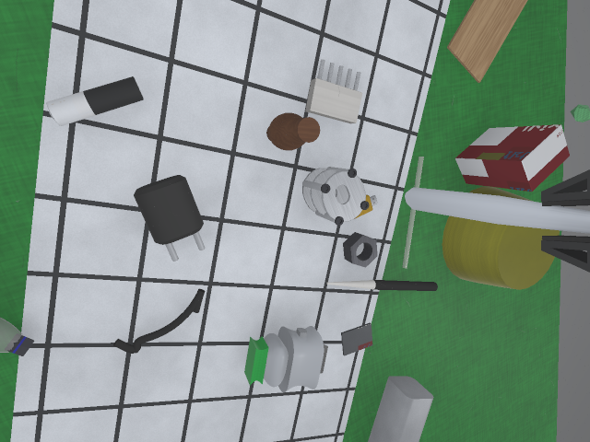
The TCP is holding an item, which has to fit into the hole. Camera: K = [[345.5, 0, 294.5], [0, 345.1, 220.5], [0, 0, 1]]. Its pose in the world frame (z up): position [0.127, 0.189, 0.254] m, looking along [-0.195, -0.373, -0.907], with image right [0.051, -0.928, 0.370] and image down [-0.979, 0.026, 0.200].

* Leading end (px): [408, 197]
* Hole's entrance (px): [342, 194]
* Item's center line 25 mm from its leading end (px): [448, 203]
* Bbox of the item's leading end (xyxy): [404, 191, 412, 204]
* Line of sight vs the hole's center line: 31 degrees
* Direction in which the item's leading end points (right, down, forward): [-0.47, -0.16, 0.87]
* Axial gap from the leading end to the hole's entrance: 68.0 mm
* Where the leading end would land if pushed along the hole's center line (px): [345, 184]
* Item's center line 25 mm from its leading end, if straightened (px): [444, 205]
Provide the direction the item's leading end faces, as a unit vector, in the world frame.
[-0.04, 0.11, -0.99]
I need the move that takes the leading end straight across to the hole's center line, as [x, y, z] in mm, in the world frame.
[-7.3, 1.7, 0.0]
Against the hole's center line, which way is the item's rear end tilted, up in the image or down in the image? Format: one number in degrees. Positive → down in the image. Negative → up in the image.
-3
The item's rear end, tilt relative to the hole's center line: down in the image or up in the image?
Up
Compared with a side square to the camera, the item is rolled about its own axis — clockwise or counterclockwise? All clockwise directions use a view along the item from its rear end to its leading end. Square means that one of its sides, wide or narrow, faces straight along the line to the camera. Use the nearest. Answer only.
Counterclockwise
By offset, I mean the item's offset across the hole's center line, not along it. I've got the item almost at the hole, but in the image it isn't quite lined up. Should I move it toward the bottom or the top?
bottom
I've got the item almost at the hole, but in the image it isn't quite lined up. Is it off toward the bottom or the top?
top
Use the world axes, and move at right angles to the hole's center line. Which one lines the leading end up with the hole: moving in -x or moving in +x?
-x
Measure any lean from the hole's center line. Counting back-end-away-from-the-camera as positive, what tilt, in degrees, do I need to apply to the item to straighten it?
-6 degrees
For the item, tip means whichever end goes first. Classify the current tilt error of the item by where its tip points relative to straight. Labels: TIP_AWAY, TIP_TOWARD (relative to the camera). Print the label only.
TIP_TOWARD
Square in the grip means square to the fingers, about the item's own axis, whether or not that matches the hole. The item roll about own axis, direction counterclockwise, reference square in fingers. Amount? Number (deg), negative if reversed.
+29
